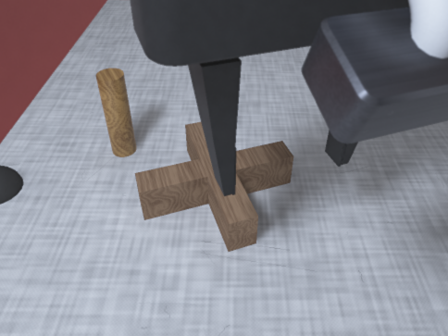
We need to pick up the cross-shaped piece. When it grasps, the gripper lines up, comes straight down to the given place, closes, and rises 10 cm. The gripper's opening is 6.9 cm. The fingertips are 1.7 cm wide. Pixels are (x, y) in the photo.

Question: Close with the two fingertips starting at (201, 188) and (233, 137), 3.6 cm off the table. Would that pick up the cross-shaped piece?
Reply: No
